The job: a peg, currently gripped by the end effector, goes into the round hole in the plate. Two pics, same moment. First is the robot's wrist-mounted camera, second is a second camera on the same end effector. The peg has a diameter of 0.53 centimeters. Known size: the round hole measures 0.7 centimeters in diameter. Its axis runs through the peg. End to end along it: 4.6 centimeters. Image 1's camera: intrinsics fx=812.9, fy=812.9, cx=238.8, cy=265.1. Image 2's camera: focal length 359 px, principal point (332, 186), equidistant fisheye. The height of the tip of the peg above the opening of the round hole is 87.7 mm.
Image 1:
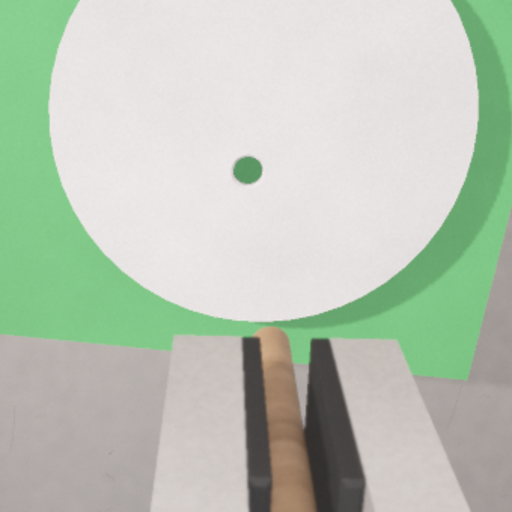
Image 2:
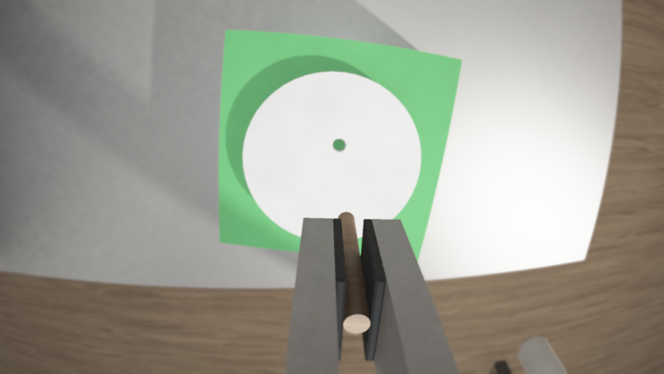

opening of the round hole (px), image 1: (248, 171)
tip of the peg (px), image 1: (270, 344)
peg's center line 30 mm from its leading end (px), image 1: (285, 481)
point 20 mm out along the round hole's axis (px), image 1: (250, 196)
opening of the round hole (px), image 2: (338, 145)
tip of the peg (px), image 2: (346, 219)
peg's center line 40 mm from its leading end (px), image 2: (354, 305)
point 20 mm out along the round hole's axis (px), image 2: (340, 155)
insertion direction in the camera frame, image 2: [-0.01, -0.37, 0.93]
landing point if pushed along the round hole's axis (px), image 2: (337, 144)
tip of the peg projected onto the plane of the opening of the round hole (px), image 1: (251, 172)
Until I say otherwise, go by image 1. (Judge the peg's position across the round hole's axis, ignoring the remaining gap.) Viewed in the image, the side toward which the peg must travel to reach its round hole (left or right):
Left
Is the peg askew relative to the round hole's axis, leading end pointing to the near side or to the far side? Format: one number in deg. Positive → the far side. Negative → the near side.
0
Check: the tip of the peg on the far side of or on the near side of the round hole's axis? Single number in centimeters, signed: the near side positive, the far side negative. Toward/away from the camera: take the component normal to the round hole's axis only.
-0.03
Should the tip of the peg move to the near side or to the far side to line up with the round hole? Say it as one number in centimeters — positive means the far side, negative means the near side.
-0.03
